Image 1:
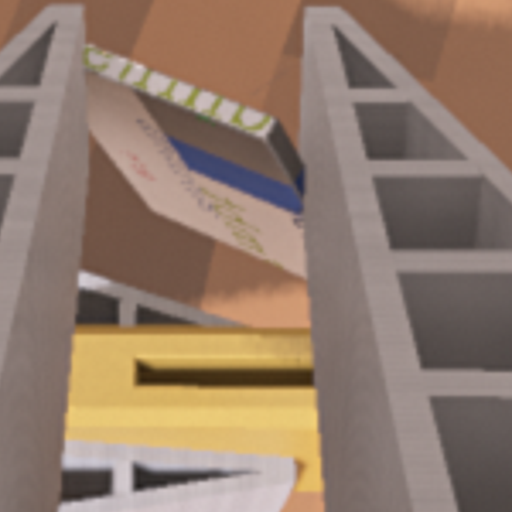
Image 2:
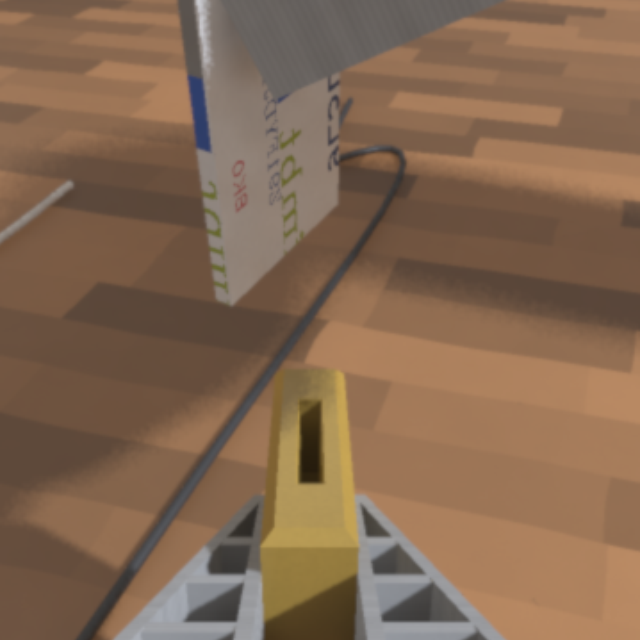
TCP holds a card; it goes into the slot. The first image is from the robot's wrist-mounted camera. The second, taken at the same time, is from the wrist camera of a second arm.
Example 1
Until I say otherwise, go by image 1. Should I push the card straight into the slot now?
Not yet. Tilt the card's tail end 18° to the right, pivoting on its leading end. Twist it 31° anticlockwise, as seen from its tail end. Move the card 0.5 mm to the right and 3.5 mm toward the viewer. Then push it straight in.
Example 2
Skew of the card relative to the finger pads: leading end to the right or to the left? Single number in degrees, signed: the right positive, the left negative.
18
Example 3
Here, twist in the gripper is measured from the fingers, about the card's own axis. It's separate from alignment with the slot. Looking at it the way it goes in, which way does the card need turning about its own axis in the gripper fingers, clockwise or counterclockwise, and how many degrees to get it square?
32° counterclockwise
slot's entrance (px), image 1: (251, 372)
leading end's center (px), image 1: (258, 246)
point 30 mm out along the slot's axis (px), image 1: (262, 259)
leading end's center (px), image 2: (280, 250)
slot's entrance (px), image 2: (310, 437)
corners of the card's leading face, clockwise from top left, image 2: (216, 301), (323, 200), (338, 205), (231, 307)
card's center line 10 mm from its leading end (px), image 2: (276, 170)
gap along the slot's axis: 25.2 mm
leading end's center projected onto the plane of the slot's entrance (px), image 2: (284, 437)
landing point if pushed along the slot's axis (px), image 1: (249, 340)
